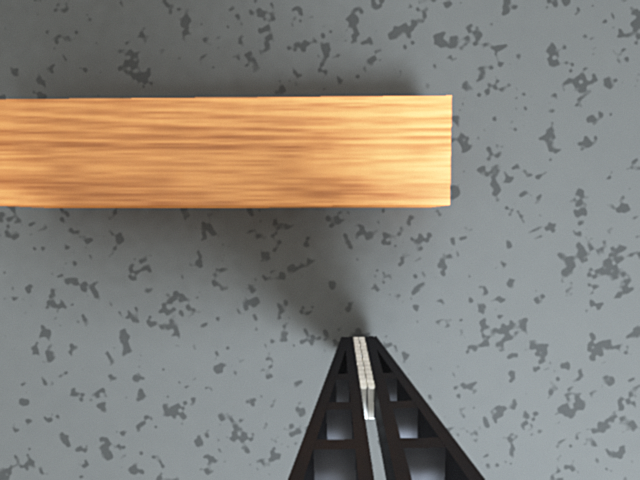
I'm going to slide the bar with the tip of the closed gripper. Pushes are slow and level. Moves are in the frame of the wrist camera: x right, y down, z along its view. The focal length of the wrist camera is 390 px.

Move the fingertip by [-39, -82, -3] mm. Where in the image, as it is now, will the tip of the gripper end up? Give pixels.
[258, 138]

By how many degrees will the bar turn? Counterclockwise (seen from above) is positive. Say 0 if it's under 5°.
16
